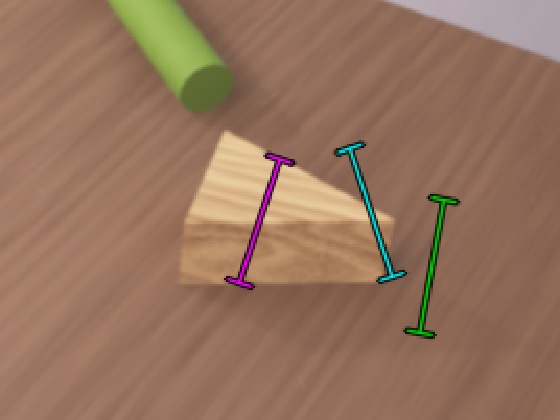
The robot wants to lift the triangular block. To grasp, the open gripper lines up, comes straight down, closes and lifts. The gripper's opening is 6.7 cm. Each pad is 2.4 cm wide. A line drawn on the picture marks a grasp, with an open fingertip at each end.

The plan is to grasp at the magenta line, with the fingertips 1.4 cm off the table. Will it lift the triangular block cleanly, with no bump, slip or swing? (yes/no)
yes
